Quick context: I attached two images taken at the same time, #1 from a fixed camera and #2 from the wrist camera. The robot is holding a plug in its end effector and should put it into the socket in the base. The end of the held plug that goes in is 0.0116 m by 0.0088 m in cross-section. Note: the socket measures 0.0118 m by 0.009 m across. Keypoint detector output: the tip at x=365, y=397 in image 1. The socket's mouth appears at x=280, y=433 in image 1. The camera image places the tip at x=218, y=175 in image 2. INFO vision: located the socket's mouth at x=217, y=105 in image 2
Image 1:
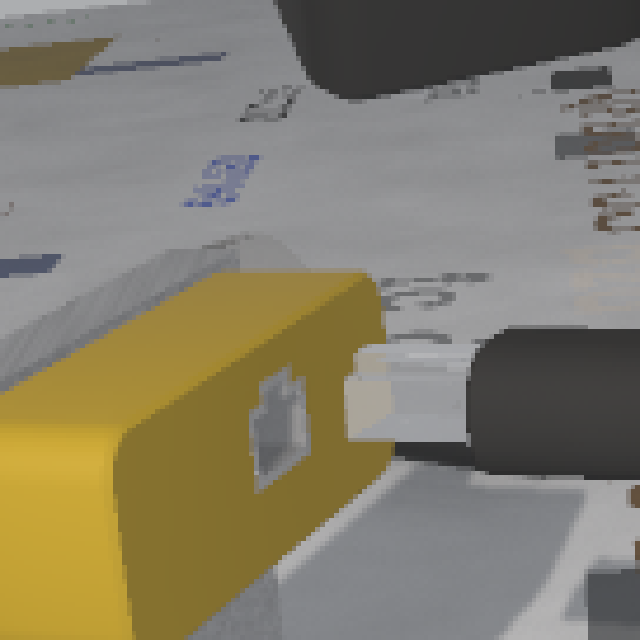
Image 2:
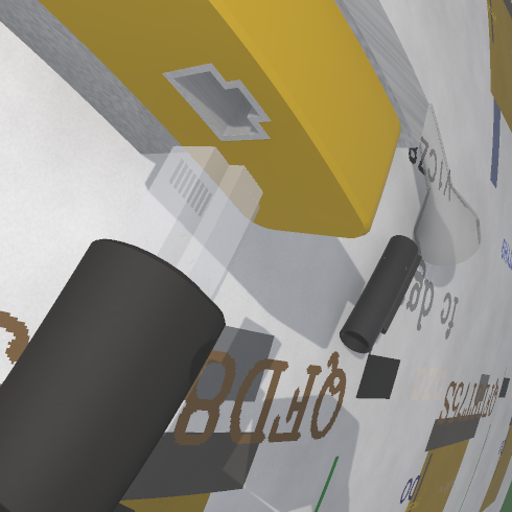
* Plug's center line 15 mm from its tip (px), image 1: x=495, y=400
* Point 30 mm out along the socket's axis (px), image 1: x=539, y=442
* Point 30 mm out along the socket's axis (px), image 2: x=105, y=305
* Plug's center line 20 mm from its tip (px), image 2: x=140, y=319
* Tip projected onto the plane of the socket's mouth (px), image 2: x=248, y=116
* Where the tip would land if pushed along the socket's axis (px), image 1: x=286, y=395
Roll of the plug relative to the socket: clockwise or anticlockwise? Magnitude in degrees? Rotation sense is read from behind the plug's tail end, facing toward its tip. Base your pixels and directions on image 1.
Clockwise, 4 deg
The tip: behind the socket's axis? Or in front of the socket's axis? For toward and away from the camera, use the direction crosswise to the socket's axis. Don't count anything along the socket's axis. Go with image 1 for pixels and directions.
Behind
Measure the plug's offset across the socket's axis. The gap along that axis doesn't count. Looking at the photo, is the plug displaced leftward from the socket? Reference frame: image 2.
No
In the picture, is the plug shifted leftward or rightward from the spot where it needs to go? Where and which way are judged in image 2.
It's shifted rightward.
